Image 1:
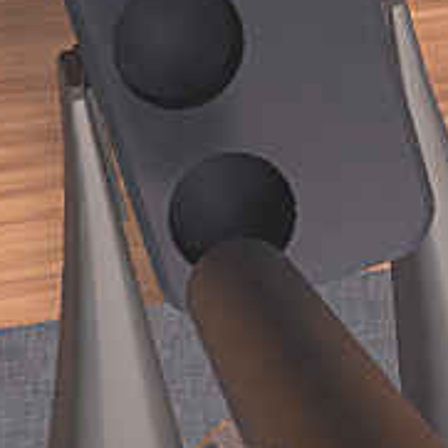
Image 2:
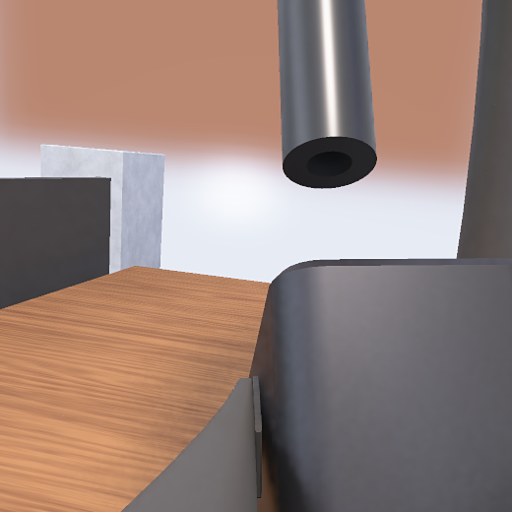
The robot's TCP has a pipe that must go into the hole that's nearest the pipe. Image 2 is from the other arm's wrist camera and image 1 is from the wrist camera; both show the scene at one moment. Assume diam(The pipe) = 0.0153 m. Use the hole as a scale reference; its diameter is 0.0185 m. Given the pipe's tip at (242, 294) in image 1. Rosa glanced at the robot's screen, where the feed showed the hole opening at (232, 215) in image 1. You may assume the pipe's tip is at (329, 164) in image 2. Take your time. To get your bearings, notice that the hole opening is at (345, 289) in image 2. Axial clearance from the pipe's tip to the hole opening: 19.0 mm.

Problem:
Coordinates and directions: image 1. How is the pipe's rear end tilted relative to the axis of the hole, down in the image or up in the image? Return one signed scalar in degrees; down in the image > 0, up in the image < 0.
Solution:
-1

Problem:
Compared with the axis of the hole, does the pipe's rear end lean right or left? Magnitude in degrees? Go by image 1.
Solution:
1° right

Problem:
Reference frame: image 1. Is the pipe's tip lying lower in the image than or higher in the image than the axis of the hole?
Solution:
lower
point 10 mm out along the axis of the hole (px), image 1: (239, 227)
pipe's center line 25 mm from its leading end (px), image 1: (268, 336)
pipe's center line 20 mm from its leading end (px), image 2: (323, 61)
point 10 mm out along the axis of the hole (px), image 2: (341, 233)
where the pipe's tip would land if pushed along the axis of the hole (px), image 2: (336, 273)
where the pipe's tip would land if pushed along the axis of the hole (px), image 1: (228, 266)

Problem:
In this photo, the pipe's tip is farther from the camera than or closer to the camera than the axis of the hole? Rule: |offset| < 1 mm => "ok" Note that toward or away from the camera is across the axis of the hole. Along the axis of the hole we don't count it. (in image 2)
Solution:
closer

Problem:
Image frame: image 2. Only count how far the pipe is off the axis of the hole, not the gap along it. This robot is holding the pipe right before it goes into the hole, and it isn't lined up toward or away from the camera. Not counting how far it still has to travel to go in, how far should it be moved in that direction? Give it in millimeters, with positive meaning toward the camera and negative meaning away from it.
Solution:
-7.4 mm
